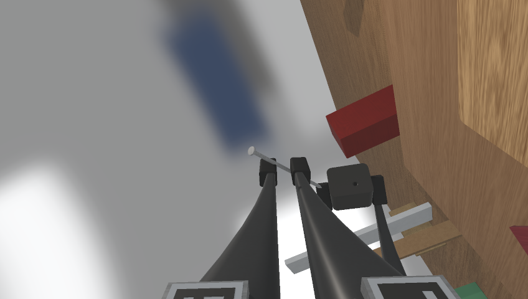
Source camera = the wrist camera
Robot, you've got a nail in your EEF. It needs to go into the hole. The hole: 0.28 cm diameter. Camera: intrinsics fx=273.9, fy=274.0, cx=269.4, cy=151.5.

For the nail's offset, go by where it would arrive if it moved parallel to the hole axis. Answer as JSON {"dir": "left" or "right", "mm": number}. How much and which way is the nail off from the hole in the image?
{"dir": "left", "mm": 22.3}
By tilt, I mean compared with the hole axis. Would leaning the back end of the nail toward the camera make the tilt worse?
Yes
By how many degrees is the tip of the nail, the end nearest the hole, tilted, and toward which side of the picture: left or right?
25.5° to the right
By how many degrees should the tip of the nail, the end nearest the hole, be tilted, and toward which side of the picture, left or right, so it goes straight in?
25.5° to the left
